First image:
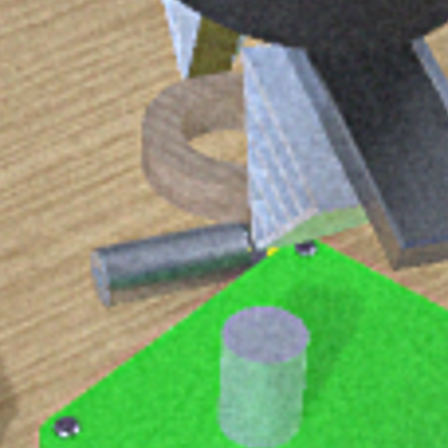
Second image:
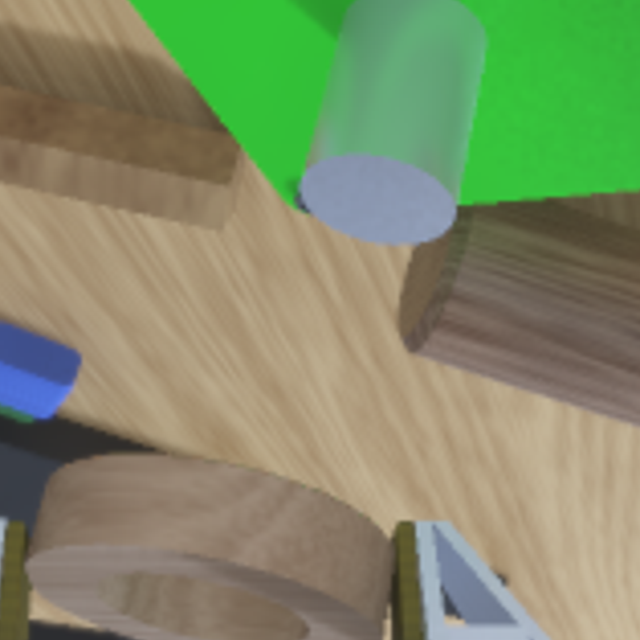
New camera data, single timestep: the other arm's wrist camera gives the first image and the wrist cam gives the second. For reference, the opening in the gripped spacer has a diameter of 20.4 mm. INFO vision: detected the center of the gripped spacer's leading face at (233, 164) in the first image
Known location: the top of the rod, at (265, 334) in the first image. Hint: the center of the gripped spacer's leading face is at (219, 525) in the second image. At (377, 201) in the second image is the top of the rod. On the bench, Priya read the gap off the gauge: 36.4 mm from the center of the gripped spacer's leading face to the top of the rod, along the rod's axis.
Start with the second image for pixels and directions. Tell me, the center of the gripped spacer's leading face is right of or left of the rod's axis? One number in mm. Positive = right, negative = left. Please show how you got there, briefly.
Leading end at (219, 525), rod at (377, 201)
Gap along the axis ≈ 36.4 mm
Pushed straight on, it lands at (300, 211)
Its miss has a component of 72.3 px left
Scale that way ≈ 9.27 px/mm
Offset = 72.3 / 9.27 = 7.8 mm
Final answer: -7.8

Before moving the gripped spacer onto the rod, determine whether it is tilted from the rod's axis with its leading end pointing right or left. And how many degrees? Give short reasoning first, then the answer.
Leading end at (219, 525)
10 mm back along its center line: (198, 628)
If it were straight, that would be at (193, 627)
The difference has a component of 4.9 px right
At about 10.8 px/mm, that's 4.9 / 10.8 = 0.5 mm
Its back end leans asin(0.5 / 10) = 3° that way, so its leading end points left
Final answer: left, 3°

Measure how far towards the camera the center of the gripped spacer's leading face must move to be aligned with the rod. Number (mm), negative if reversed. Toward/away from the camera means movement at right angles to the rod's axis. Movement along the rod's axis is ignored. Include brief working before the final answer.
The second image: leading end at (219, 525), rod at (377, 201)
The first image: leading end at (233, 164), rod at (265, 334)
Let g be the gap along the axis, d the offset away from the second image's camera, and s the offset to the right in the second image
s ≈ -7.8 mm
In the second image it looks 33.5 mm out along the axis: 0.84 g + 0.54 d + 0.02 s = 33.5
In the first image it looks -8.0 mm across the axis (right is positive): -0.93 d + 0.37 s = -8.0
Solving: g = 36.5 mm, d = 5.5 mm
Final answer: 5.5

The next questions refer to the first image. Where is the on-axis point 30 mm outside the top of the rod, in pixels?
(274, 211)

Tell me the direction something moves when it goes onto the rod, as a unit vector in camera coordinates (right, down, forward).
[-0.06, 0.78, 0.62]

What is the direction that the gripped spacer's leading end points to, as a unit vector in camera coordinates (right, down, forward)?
[-0.08, 0.75, 0.65]

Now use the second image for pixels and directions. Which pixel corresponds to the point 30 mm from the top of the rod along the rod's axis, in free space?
(318, 462)

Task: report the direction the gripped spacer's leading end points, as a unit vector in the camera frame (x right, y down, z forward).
[0.18, -0.84, 0.50]

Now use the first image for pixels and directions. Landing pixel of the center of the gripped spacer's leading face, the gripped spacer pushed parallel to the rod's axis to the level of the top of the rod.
(225, 314)

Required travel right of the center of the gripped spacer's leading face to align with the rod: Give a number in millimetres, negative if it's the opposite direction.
8.0

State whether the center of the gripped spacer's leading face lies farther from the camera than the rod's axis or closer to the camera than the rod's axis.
farther
